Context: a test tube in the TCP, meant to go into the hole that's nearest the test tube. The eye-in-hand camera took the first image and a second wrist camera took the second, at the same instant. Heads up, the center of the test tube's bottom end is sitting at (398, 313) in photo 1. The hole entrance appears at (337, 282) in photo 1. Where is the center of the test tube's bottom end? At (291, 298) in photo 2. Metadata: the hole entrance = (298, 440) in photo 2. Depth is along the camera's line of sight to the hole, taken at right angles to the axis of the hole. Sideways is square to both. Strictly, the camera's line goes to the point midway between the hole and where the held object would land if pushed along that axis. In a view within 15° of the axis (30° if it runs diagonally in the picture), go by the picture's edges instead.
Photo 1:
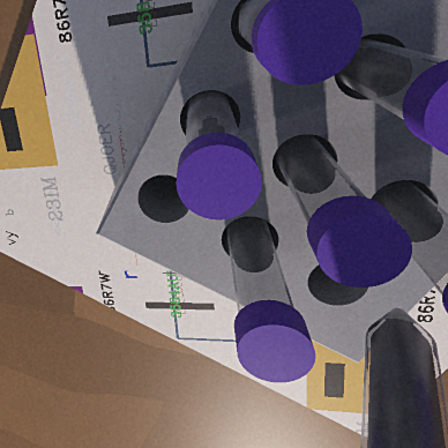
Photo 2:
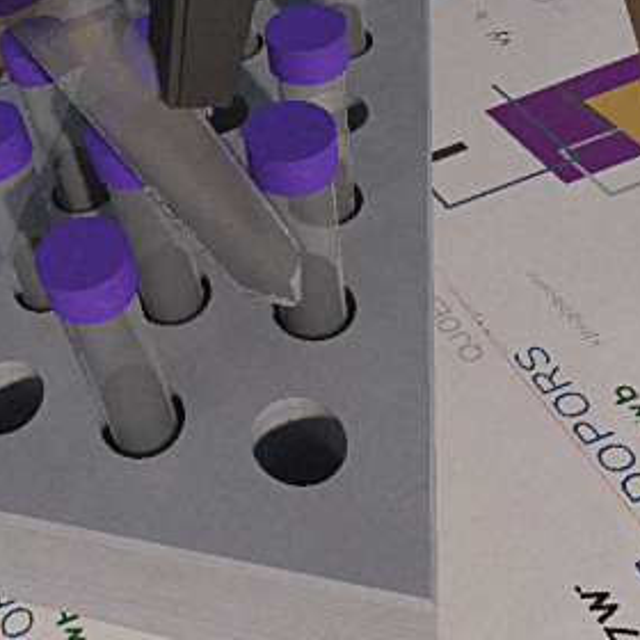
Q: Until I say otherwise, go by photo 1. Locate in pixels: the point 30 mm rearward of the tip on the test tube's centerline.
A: (404, 415)
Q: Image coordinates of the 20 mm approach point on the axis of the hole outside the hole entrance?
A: (362, 331)
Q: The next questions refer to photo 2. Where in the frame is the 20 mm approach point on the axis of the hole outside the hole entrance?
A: (285, 370)
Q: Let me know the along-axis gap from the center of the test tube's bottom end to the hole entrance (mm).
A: 24.1 mm
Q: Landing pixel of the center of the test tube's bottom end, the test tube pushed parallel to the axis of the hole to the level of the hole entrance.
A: (305, 384)
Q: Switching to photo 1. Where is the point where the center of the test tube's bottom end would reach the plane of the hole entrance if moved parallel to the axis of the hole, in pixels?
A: (361, 256)
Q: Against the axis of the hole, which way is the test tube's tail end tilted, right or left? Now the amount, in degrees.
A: left, 16°
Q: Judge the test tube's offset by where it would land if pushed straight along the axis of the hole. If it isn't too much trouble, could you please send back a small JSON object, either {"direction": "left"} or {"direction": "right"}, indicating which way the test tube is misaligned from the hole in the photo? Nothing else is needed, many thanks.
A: {"direction": "right"}
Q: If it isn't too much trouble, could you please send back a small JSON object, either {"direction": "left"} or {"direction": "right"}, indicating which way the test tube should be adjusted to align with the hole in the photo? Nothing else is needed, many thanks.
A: {"direction": "left"}
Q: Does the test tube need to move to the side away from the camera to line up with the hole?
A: Yes
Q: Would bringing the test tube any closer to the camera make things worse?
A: Yes
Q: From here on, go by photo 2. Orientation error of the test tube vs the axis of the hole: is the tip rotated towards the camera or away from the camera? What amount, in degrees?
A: away, 4°
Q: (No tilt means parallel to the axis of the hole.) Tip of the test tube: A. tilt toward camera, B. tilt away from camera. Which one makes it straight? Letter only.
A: A
